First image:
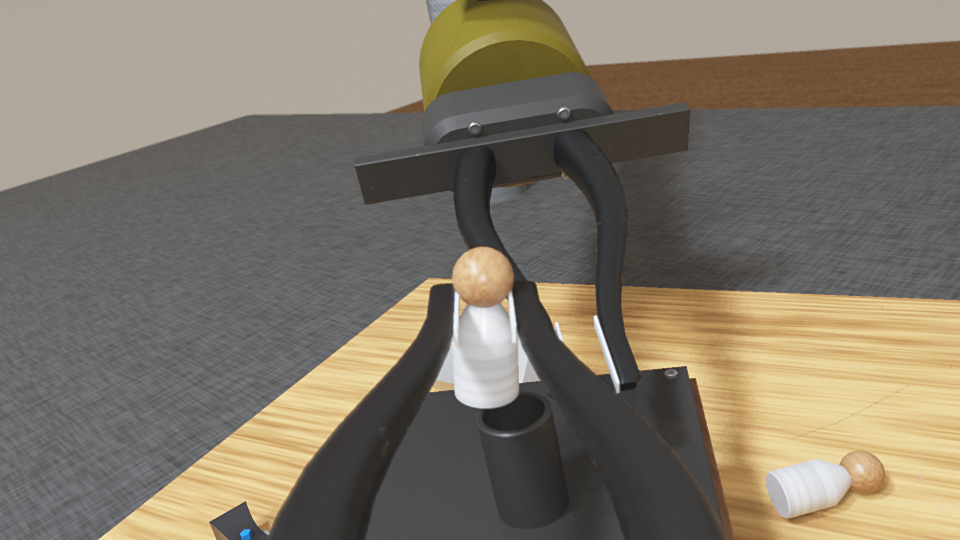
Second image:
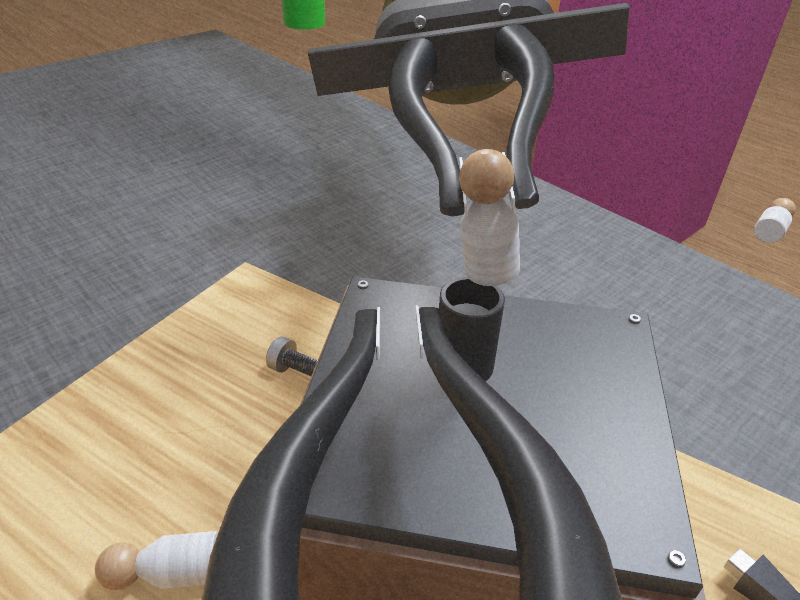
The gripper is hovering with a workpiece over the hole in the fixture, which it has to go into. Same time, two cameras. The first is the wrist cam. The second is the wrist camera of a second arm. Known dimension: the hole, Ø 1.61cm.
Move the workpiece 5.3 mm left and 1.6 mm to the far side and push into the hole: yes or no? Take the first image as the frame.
No. That move goes the wrong way. Tilt the workpiece's top 9.4° left, pivoting on its bottom. Move the workpiece 5.3 mm right and 1.6 mm to the far side. Then guide it straight in.
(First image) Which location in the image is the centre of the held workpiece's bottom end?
[487, 392]
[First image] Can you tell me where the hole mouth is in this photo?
[513, 412]
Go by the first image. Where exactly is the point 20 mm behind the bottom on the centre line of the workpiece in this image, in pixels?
[484, 319]
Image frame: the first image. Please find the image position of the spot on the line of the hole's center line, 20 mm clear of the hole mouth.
[498, 342]
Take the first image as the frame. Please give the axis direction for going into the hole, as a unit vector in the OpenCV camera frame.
[0.20, 0.91, 0.37]
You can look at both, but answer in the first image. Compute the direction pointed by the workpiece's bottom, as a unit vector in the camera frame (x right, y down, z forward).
[0.03, 0.93, 0.37]
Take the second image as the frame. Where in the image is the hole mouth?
[472, 295]
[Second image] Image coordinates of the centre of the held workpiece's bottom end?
[492, 270]
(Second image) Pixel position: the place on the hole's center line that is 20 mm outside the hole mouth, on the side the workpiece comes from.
[479, 239]
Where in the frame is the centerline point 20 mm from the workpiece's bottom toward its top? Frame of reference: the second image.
[488, 211]
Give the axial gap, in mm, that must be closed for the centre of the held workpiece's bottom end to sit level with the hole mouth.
8.1 mm
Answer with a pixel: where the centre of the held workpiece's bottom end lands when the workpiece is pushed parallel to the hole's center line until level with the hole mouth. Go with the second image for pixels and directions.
[489, 291]
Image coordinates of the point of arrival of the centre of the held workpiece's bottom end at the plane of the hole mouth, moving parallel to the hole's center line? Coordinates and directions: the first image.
[493, 420]
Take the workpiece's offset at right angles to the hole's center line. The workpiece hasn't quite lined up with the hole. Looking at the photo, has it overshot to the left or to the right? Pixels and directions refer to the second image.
It has overshot to the right.
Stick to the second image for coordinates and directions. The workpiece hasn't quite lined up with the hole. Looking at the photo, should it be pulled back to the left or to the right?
It should be pulled back to the left.
